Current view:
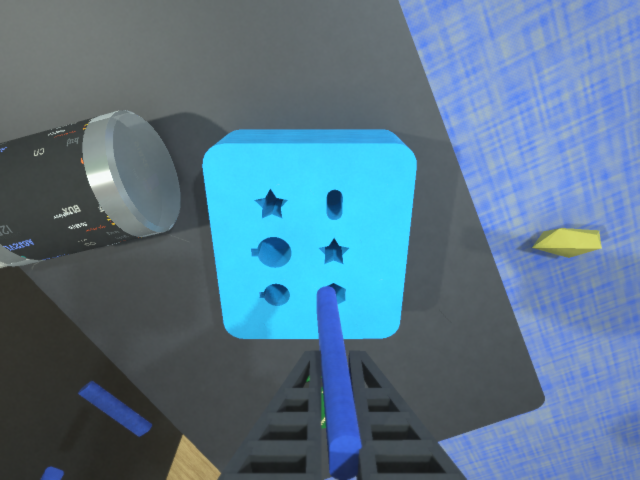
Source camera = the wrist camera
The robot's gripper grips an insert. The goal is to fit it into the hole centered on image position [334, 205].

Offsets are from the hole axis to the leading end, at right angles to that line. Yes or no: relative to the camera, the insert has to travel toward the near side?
Yes

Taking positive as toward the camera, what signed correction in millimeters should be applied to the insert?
+15 mm

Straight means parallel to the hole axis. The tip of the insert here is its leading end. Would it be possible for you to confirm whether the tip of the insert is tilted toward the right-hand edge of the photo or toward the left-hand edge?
It is tilted toward the left-hand edge.

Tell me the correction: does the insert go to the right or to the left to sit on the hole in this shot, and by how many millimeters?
To the right, 6 millimeters

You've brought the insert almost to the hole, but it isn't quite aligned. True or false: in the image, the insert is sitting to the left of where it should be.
True

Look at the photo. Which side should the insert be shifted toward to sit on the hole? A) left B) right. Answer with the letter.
B
